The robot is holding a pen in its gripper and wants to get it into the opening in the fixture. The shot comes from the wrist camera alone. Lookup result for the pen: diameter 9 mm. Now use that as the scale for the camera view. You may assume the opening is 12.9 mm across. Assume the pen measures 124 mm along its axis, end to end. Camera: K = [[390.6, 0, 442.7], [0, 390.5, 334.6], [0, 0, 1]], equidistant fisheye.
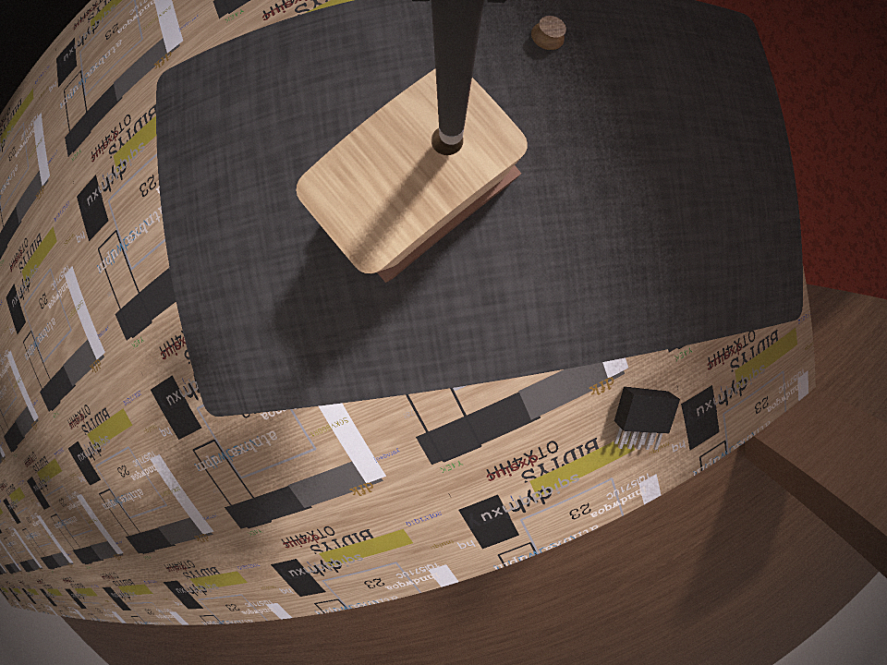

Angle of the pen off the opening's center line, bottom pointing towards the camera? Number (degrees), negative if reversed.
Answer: 0

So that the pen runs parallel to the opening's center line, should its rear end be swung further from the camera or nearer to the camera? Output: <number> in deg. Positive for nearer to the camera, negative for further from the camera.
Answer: 0

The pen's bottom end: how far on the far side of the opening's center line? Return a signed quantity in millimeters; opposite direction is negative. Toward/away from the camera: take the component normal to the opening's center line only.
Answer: 0
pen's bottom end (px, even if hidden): (451, 134)
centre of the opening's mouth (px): (447, 140)
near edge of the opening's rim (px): (446, 155)
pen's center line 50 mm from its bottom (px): (453, 81)
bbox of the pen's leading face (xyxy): [442, 125, 460, 142]
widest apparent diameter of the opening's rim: 32 px
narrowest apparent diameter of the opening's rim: 30 px
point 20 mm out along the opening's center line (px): (447, 125)
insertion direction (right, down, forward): [0.00, -0.21, 0.98]
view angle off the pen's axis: 17 deg
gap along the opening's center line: 7 mm
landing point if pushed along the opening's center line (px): (450, 139)
